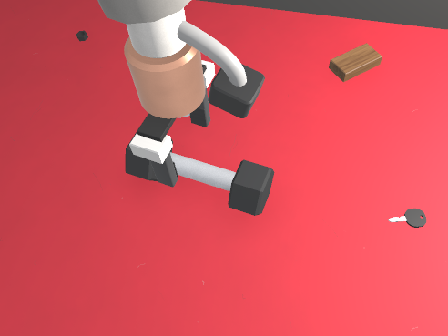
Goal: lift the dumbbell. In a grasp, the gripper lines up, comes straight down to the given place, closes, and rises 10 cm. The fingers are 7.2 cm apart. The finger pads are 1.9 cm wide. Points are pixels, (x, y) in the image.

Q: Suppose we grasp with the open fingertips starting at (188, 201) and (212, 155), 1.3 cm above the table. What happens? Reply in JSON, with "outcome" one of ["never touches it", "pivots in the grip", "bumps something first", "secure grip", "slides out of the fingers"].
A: {"outcome": "secure grip"}
